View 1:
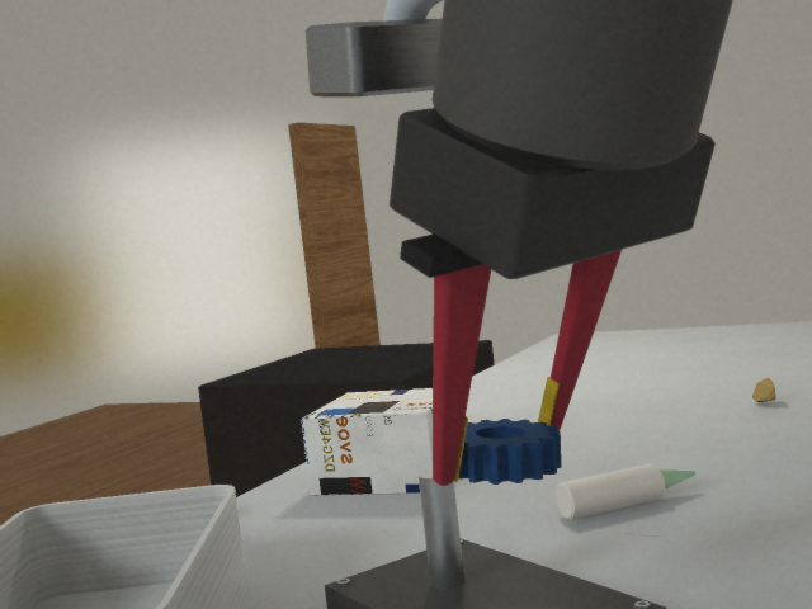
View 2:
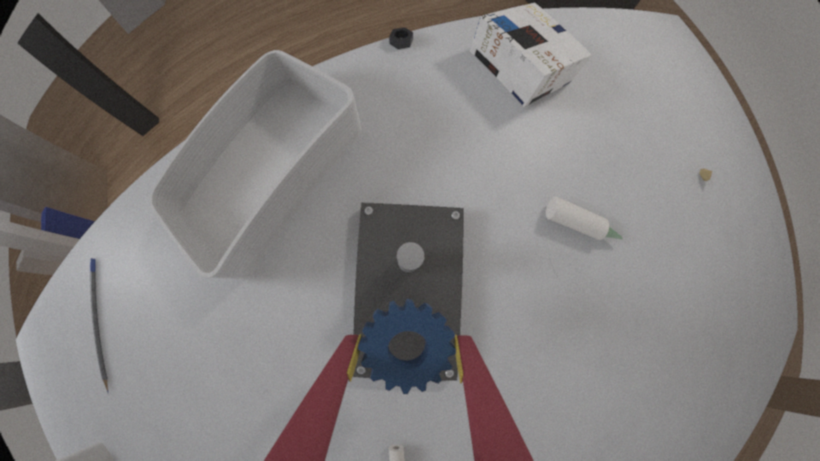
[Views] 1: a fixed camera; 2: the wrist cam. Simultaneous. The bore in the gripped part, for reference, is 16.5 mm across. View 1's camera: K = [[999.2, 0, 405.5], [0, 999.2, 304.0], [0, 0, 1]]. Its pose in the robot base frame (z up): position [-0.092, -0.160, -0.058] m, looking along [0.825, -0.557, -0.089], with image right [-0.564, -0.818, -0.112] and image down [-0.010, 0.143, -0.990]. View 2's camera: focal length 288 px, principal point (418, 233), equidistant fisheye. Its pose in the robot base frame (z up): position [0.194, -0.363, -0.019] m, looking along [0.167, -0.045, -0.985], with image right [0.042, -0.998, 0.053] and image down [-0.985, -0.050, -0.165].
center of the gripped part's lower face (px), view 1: (501, 467)
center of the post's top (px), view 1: (435, 473)
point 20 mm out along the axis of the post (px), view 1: (429, 420)
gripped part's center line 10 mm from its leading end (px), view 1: (500, 437)
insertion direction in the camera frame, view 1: [0.11, 0.99, 0.09]
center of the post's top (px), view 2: (410, 255)
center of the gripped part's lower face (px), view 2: (406, 342)
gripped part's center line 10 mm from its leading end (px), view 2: (407, 349)
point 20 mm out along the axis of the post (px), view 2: (411, 251)
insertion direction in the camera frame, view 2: [-0.05, 0.16, 0.98]
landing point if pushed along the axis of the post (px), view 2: (406, 339)
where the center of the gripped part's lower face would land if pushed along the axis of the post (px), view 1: (504, 491)
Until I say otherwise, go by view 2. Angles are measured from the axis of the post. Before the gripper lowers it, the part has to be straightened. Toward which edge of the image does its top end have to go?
Left
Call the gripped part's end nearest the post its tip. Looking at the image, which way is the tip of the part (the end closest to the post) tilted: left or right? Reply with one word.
left
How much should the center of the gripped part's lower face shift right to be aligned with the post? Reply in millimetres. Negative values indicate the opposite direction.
2.0
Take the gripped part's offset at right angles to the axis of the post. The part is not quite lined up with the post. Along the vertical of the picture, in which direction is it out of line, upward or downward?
Downward
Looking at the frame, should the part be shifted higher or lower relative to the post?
Higher
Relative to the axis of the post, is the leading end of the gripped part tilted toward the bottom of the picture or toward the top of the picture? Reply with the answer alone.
up
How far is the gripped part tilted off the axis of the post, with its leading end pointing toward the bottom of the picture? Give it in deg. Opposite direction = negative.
-3
